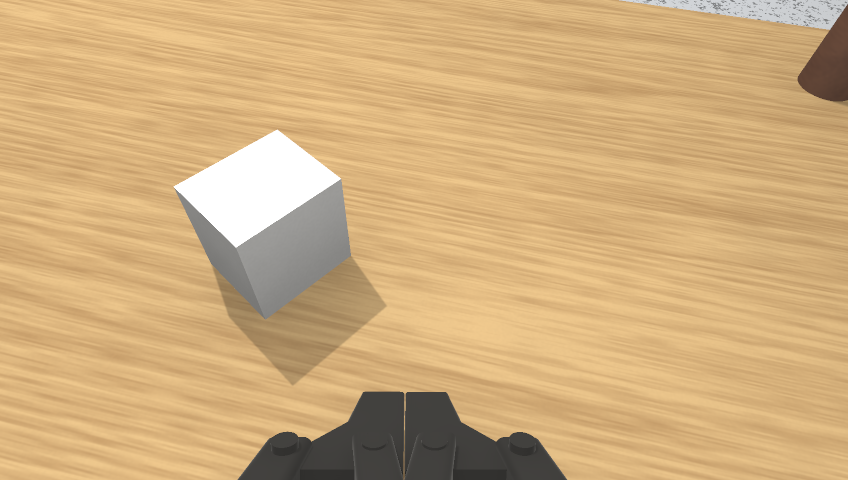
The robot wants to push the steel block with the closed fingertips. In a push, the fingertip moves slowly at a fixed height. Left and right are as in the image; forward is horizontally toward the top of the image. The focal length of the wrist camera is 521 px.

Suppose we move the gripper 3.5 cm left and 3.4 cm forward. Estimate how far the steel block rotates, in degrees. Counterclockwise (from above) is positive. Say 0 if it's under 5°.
-33

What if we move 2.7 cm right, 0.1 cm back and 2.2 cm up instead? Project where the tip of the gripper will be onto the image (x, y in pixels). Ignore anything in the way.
(554, 376)

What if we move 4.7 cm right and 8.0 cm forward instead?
(559, 159)

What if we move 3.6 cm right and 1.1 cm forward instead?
(565, 366)

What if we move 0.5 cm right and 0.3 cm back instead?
(429, 429)
